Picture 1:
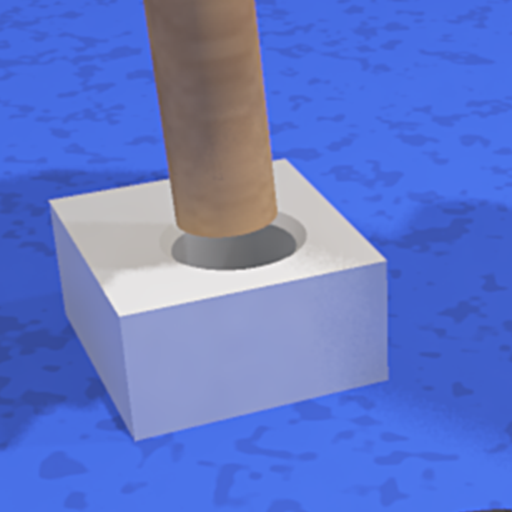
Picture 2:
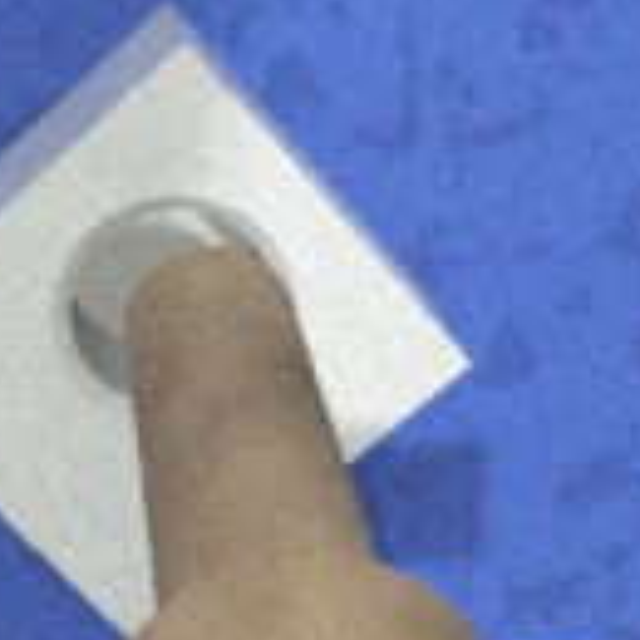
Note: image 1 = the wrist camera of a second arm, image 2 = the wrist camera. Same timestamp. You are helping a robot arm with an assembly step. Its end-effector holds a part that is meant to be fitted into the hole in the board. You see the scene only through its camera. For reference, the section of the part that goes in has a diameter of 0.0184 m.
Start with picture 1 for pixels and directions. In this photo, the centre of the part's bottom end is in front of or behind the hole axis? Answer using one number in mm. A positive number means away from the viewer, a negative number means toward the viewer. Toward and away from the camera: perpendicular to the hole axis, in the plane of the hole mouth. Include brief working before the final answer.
Picture 1: leading end at [227, 216], hole at [233, 237]
Picture 2: leading end at [210, 327], hole at [174, 316]
Let g be the gap along the axis, d the offset away from picture 1's camera, and s the offset to the right in picture 1
s ≈ -0.9 mm
In picture 1 it looks 3.8 mm out along the axis: 0.9 g + 0.43 d = 3.8
In picture 2 it looks 3.4 mm across the axis (right is positive): -0.98 d - 0.18 s = 3.4
Solving: g = 5.8 mm, d = -3.3 mm
Final answer: -3.3
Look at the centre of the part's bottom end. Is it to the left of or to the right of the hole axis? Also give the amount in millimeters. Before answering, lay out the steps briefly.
Leading end at [227, 216], hole at [233, 237]
Gap along the axis ≈ 5.8 mm
Pushed straight in, it lands at [229, 245]
Its miss has a component of 4.8 px to the left
Scale that way ≈ 5.49 px/mm
Offset = 4.8 / 5.49 = 0.9 mm
Final answer: 0.9 mm left
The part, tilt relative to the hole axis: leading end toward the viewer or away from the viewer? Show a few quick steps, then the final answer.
Leading end at [227, 216]
30 mm back along its center line: [205, 52]
If it were straight, that would be at [214, 53]
The difference has a component of 2.2 px away from the viewer
At about 1.93 px/mm, that's 2.2 / 1.93 = 1.1 mm
Its back end leans asin(1.1 / 30) = 2° that way, so its leading end points toward the viewer
Final answer: toward
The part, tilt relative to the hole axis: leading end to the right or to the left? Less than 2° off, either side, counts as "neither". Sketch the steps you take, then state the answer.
Leading end at [227, 216]
30 mm back along its center line: [205, 52]
If it were straight, that would be at [214, 53]
The difference has a component of 9.0 px to the left
At about 5.95 px/mm, that's 9.0 / 5.95 = 1.5 mm
Its back end leans asin(1.5 / 30) = 3° that way, so its leading end points to the right
Final answer: right
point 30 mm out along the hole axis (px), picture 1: [222, 79]
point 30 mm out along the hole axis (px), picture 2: [199, 416]
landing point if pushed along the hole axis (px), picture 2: [204, 310]
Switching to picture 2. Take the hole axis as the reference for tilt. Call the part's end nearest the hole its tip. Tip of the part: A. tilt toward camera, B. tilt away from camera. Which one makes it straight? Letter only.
B
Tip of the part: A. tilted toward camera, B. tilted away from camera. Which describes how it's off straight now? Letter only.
A
